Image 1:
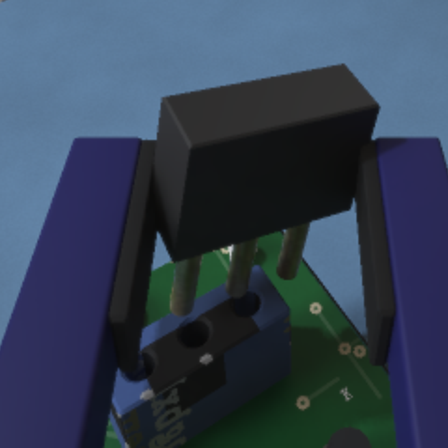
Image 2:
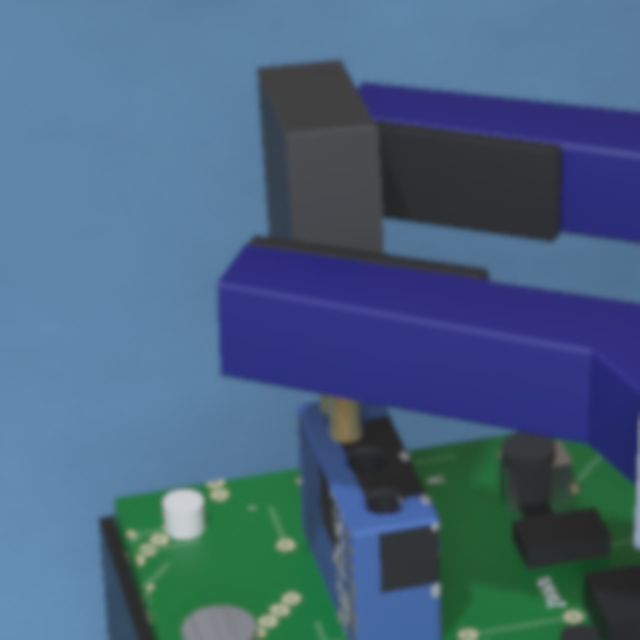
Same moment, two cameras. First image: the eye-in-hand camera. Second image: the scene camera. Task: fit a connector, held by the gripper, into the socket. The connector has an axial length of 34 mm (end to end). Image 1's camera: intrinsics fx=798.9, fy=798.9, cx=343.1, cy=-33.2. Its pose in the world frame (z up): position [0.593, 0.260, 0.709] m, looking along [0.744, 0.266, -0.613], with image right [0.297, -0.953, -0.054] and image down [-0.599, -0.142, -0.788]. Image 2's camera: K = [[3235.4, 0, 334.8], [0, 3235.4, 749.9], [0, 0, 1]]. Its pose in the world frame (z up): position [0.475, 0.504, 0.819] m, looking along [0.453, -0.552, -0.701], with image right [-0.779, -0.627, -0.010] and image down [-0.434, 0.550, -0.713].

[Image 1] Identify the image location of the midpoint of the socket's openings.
[194, 332]
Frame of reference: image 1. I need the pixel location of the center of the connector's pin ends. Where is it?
[236, 288]
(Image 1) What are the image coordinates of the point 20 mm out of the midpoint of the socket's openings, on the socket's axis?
[182, 238]
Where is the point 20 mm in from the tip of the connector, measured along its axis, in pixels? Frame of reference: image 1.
[258, 183]
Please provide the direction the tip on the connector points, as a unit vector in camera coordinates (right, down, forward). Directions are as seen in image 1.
[-0.20, 0.86, 0.47]
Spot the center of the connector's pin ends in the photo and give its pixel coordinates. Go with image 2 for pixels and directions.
[335, 408]
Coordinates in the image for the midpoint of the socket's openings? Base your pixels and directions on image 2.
[365, 459]
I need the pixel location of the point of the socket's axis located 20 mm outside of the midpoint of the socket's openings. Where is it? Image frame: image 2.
[360, 292]
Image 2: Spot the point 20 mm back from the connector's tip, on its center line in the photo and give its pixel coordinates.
[323, 224]
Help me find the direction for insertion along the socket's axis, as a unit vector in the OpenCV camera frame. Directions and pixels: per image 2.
[0.03, 0.78, 0.63]
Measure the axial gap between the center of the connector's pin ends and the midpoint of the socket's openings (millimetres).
2 mm
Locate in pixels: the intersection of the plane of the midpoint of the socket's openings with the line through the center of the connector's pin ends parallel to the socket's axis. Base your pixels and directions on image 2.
[335, 424]
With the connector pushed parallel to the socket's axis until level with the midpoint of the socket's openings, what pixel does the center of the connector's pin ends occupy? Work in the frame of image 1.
[236, 296]
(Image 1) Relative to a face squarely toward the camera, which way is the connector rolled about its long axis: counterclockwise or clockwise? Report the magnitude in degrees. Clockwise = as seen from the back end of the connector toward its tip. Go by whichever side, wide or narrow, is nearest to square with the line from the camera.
counterclockwise, 33.7°
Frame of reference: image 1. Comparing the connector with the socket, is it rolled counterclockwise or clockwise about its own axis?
clockwise
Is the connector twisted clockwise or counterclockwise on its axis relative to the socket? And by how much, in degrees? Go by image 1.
clockwise, 5.3°
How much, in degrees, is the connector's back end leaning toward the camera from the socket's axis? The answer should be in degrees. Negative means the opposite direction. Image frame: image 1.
-3.3
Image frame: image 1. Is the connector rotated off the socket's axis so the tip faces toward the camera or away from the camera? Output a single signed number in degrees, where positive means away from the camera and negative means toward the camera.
-3.3
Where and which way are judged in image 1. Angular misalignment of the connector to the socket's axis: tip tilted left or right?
left
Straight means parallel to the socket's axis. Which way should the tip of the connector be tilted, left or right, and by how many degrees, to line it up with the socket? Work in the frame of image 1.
Right, 11.2 degrees
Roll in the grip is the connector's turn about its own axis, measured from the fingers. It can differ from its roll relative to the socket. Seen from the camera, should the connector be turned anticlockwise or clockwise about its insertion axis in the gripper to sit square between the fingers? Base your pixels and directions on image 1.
Clockwise
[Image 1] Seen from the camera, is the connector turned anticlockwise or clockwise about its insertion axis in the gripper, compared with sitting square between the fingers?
Anticlockwise
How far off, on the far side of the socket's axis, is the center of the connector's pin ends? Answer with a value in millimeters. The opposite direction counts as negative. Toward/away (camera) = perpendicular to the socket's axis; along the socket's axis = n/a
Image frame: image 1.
4
